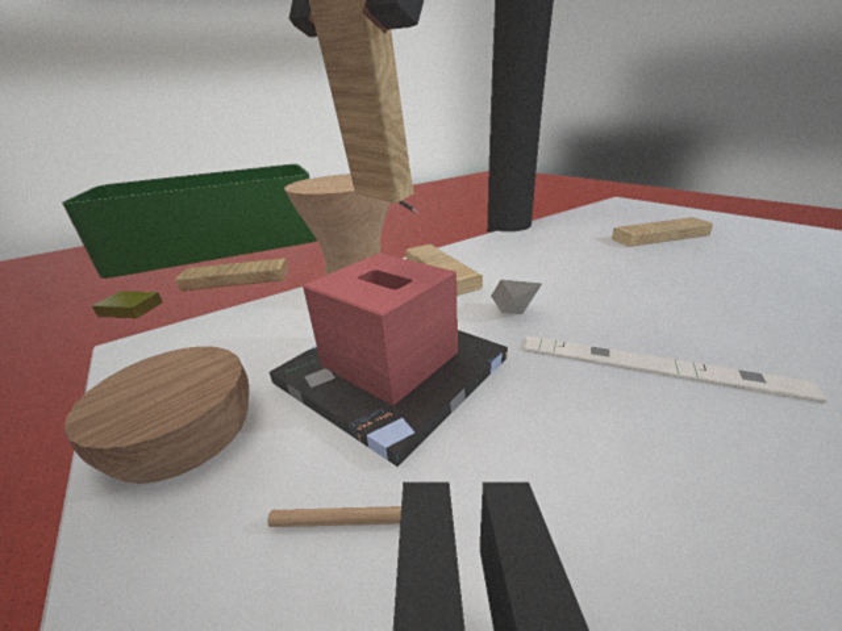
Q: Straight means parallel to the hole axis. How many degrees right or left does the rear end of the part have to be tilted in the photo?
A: 4.7° right.
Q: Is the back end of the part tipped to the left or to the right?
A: left
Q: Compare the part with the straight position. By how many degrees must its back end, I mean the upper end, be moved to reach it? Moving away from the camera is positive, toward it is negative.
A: +10.4°
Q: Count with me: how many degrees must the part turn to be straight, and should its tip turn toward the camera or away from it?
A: 10.4 degrees, toward the camera.
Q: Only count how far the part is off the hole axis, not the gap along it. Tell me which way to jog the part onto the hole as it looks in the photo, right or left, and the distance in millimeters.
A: Left, 4.3 millimeters
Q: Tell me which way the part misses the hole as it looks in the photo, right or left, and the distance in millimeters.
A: Right, 4.3 millimeters
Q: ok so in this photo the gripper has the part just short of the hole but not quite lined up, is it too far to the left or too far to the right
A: too far to the right
